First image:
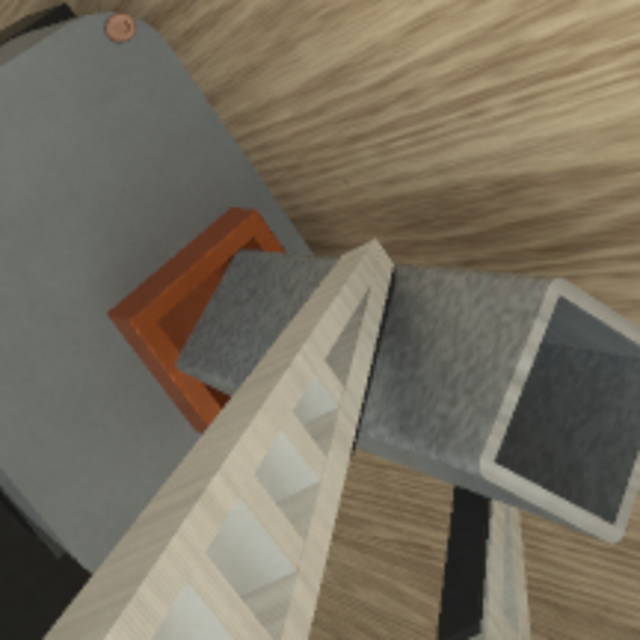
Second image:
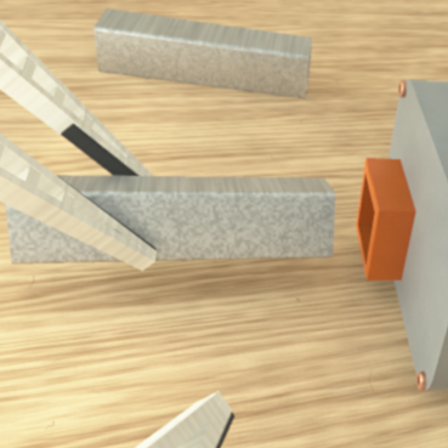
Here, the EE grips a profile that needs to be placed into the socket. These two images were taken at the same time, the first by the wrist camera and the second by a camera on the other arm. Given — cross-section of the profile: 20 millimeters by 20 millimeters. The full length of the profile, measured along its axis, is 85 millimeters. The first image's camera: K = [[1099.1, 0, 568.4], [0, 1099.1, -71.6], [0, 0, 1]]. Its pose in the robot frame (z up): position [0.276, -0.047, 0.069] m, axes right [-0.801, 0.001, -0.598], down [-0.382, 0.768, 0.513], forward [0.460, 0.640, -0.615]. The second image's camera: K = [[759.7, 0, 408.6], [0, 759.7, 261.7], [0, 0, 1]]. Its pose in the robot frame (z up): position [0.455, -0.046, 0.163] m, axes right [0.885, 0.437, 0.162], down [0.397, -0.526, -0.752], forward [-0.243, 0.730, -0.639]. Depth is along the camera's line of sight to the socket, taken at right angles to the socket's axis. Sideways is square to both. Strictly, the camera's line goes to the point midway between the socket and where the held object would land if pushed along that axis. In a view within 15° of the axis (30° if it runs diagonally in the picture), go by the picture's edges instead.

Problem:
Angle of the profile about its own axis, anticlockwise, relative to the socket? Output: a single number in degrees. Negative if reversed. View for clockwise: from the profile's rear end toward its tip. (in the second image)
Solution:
22
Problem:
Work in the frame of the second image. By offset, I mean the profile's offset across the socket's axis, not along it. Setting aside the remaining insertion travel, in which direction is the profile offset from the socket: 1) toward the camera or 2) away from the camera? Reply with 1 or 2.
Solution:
1
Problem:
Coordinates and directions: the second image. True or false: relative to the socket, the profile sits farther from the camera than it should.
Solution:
False
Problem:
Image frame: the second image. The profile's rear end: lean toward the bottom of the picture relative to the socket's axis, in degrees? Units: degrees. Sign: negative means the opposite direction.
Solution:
1
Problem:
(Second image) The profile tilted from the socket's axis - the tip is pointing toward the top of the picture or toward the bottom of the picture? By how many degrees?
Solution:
Up, 1°
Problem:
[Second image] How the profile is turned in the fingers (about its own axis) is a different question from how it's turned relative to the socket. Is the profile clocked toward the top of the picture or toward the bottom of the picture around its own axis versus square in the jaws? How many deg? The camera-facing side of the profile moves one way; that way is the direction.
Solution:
Up, 22°
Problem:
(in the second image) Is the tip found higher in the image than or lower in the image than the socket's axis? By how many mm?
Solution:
Higher, 0.3 mm
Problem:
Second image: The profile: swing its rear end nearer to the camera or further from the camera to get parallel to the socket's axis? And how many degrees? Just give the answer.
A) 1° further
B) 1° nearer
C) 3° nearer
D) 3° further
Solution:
D
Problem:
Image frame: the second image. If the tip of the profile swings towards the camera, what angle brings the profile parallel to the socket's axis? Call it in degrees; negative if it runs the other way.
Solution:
3
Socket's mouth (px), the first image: [240, 323]
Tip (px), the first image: [258, 332]
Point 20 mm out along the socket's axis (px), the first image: [293, 338]
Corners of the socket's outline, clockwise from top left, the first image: [156, 322], [253, 236], [316, 325], [225, 414]
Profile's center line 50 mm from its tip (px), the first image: [414, 368]
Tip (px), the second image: [328, 216]
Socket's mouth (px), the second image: [365, 218]
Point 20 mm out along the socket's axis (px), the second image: [300, 217]
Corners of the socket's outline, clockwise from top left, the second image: [365, 172], [374, 212], [366, 265], [357, 224]
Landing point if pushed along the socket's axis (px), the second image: [367, 217]
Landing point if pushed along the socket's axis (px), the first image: [228, 323]
